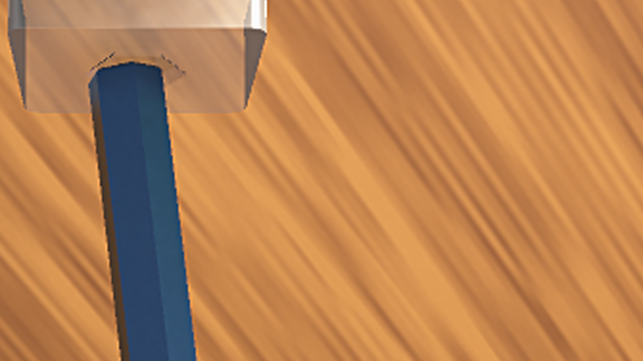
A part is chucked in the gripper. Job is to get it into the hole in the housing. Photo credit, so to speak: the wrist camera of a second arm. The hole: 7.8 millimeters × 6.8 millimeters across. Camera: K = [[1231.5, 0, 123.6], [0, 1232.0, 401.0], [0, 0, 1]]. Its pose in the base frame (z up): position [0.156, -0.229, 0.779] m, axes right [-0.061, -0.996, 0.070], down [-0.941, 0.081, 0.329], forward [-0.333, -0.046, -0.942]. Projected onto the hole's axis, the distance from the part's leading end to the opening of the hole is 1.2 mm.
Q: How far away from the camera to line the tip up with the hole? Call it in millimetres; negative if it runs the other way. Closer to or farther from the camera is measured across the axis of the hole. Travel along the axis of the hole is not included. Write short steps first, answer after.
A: Tip at [124, 72], hole at [136, 74]
Gap along the axis ≈ 1.2 mm
Pushed straight in, it lands at [124, 59]
Its miss has a component of 14.4 px nearer to the camera
Scale that way ≈ 4.06 px/mm
Offset = 14.4 / 4.06 = 3.5 mm
Final answer: 3.5
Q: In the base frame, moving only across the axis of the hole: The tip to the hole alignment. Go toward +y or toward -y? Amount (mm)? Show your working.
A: Move to the right ≈ 1.1 mm, along [-0.06, -1.00, 0.07]
Move further from the camera ≈ 3.5 mm, along [-0.44, -0.04, -0.90]
y: 1.1 × -1.0 + 3.5 × -0.04 = -1.2 mm
Final answer: 1.2 mm -y
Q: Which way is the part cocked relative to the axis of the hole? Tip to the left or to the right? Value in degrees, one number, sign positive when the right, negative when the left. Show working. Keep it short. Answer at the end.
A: Tip at [124, 72]
20 mm back along its center line: [149, 286]
If it were straight, that would be at [124, 285]
The difference has a component of 25.5 px to the right
At about 10.96 px/mm, that's 25.5 / 10.96 = 2.3 mm
Its tail end leans asin(2.3 / 20) = 7° that way, so its tip points to the left
Final answer: -7
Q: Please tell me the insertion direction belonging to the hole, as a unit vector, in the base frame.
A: [0.90, -0.09, -0.43]
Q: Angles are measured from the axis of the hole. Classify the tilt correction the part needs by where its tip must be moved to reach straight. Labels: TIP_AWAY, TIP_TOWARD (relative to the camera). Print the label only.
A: TIP_AWAY
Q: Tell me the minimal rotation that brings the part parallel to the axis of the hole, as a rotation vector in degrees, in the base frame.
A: [-3, 4, -6]
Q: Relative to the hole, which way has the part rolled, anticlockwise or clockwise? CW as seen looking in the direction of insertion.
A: anticlockwise
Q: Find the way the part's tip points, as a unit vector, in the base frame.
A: [0.93, 0.03, -0.37]
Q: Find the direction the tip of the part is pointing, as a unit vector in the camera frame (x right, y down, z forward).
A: [-0.12, -0.99, 0.03]
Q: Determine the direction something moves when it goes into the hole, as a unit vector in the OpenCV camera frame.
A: [0.00, -0.99, 0.11]
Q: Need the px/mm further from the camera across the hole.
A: 3.9
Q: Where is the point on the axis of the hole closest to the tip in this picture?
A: [136, 86]
